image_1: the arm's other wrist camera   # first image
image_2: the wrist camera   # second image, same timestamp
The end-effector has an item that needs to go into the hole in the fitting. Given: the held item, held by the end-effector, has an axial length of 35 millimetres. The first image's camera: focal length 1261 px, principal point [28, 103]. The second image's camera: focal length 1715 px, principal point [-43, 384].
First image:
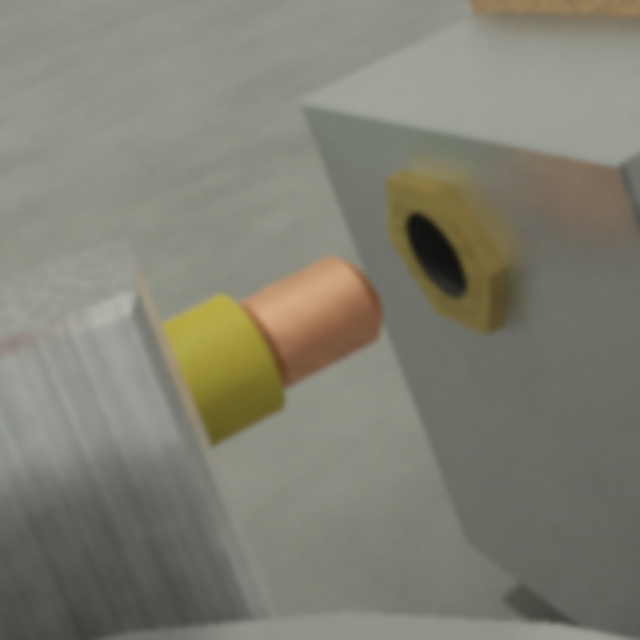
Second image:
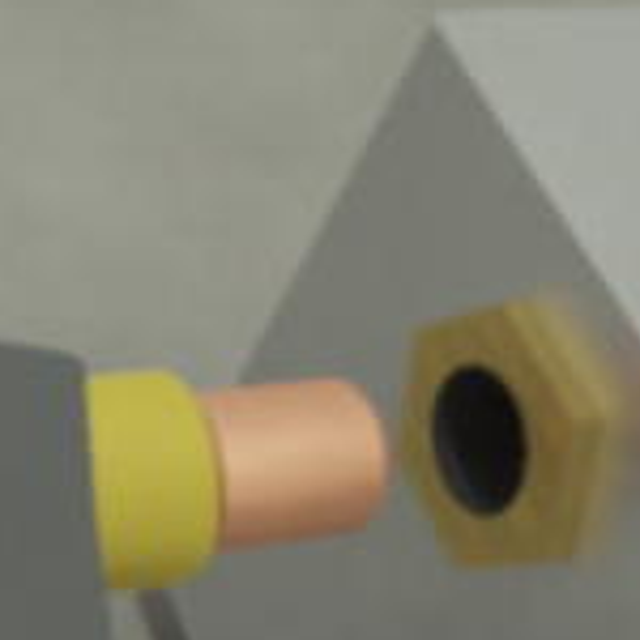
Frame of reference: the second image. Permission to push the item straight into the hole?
Yes. It's lined up and straight, so push it straight in.
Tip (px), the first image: [363, 292]
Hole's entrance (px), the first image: [435, 255]
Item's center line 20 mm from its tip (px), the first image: [199, 377]
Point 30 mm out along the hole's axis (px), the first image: [193, 381]
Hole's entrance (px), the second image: [477, 440]
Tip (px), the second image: [359, 454]
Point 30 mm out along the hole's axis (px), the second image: [65, 488]
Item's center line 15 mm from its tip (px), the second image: [151, 478]
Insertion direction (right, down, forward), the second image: [0.94, -0.09, 0.34]
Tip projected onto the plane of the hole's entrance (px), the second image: [478, 440]
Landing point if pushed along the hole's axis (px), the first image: [435, 255]
